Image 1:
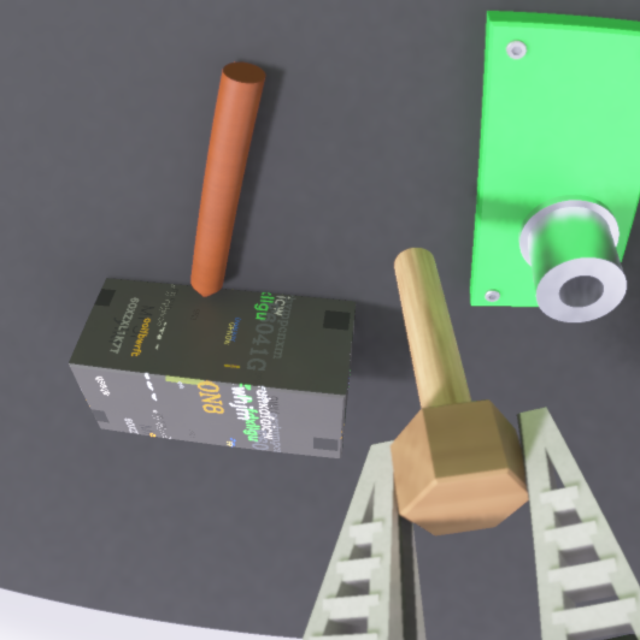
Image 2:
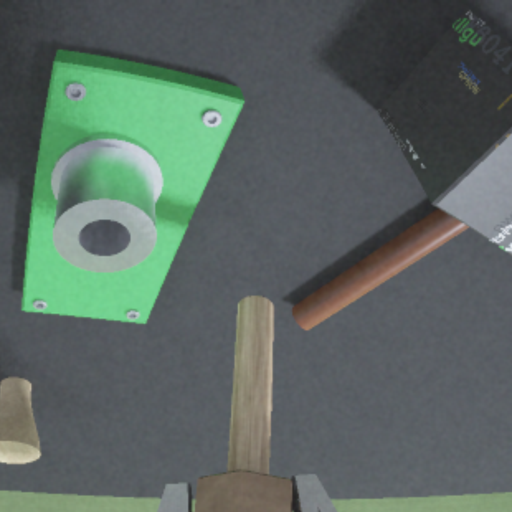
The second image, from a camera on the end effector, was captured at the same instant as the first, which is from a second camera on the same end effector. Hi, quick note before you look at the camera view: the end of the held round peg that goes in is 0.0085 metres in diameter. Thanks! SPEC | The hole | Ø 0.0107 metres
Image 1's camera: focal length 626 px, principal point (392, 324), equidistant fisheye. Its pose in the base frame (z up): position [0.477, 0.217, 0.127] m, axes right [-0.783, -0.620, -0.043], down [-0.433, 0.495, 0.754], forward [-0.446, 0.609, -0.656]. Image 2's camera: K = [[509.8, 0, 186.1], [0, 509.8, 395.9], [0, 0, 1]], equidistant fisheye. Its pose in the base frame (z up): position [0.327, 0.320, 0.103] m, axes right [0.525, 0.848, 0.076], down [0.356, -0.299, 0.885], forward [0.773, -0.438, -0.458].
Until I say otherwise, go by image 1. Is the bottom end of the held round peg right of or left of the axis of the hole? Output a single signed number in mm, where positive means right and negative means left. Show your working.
Tip at (414, 261), hole at (581, 291)
Gap along the axis ≈ 2.7 mm
Pushed straight in, it lands at (414, 253)
Its miss has a component of 162.6 px left
Scale that way ≈ 4.53 px/mm
Offset = 162.6 / 4.53 = 35.9 mm
Answer: -35.9
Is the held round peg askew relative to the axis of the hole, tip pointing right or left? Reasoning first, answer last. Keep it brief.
Tip at (414, 261)
50 mm back along its center line: (459, 464)
If it were straight, that would be at (407, 477)
The difference has a component of 54.0 px right
At about 6.27 px/mm, that's 54.0 / 6.27 = 8.6 mm
Its back end leans asin(8.6 / 50) = 10° that way, so its tip points left
Answer: Left
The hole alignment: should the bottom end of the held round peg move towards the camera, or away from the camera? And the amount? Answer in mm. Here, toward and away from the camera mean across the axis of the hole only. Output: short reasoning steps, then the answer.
Image 1: tip at (414, 261), hole at (581, 291)
Image 2: tip at (255, 304), hole at (104, 238)
Let g be the gap along the axis, d the offset away from image 1's camera, and s the offset to the right in image 1
s ≈ -35.9 mm
In image 1 it looks -13.7 mm out along the axis: 0.74 g + 0.67 d + 0.11 s = -13.7
In image 2 it looks 14.1 mm out along the axis: 0.7 g - 0.71 d = 14.1
Solving: g = 2.5 mm, d = -17.4 mm
Answer: 17.4 mm away
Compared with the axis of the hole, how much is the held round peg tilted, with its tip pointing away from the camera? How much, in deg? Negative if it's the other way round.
2
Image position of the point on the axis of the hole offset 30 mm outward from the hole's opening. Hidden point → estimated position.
(603, 400)
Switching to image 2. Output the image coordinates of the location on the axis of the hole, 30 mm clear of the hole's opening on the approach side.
(101, 363)
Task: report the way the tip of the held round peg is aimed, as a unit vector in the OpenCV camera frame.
[0.10, -0.89, 0.45]
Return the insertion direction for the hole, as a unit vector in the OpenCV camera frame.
[-0.08, -0.89, 0.46]
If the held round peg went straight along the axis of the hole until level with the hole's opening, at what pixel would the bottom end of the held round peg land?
(254, 296)
